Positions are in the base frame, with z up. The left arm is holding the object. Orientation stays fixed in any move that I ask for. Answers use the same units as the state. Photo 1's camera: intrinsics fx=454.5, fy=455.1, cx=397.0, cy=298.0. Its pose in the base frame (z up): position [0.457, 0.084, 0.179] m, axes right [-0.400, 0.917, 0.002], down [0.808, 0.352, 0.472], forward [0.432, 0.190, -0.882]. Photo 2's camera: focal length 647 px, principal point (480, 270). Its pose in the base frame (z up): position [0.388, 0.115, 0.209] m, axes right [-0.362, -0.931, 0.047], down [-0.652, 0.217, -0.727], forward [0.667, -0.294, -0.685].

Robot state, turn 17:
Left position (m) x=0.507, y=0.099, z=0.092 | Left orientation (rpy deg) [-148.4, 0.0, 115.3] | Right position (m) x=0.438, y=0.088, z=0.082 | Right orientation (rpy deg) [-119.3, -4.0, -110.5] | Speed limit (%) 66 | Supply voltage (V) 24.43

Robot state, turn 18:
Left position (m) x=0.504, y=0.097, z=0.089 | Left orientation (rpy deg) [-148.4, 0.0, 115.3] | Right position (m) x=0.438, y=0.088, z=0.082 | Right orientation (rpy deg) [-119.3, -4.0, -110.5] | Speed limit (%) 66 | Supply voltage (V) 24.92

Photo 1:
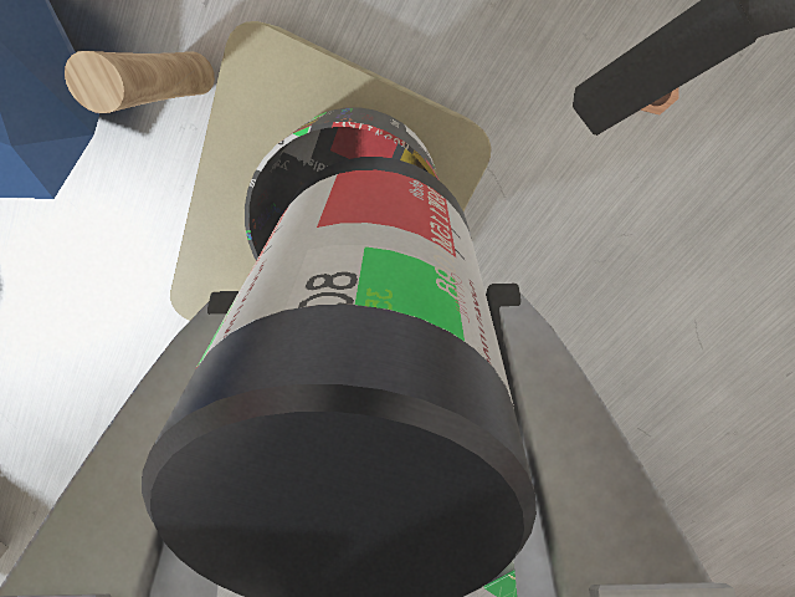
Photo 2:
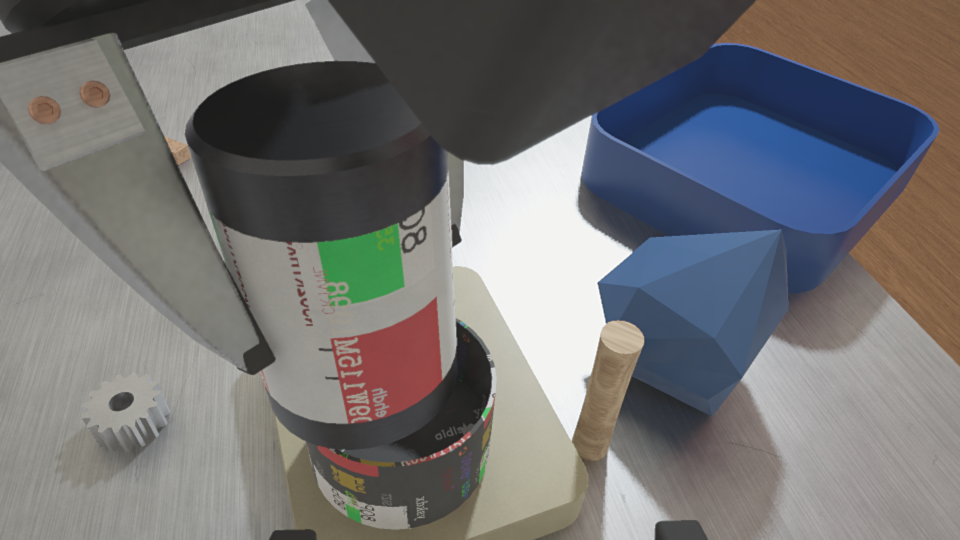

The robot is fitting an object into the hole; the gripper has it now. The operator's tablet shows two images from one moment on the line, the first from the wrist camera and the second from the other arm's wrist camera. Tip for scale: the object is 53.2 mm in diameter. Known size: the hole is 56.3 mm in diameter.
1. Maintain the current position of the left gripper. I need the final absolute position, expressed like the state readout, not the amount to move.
x=0.504, y=0.097, z=0.089
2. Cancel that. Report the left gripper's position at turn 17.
x=0.507, y=0.099, z=0.092
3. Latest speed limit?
66%
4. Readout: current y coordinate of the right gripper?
0.088 m
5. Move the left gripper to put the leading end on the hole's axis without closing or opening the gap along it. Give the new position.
x=0.504, y=0.088, z=0.089
